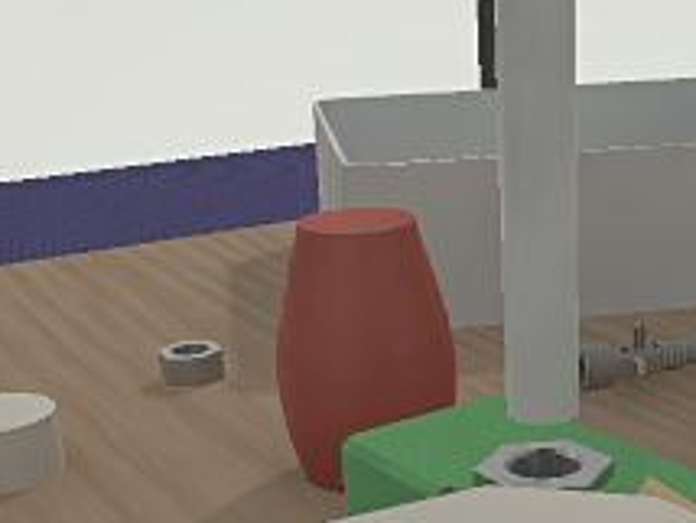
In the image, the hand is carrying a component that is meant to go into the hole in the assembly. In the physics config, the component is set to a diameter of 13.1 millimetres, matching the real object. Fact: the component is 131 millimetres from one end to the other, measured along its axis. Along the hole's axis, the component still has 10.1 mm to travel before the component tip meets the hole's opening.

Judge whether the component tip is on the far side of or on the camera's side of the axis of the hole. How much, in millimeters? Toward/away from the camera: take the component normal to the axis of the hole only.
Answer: 0.0 mm
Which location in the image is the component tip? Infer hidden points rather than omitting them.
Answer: [542, 411]
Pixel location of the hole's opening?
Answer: [544, 463]
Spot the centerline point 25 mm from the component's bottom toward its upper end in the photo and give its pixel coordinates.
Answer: [540, 276]
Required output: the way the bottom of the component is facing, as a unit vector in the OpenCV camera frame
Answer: [0.03, 0.91, 0.41]
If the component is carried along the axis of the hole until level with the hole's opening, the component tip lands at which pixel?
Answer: [544, 463]
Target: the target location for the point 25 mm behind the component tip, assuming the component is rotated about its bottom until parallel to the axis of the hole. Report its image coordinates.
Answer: [540, 276]
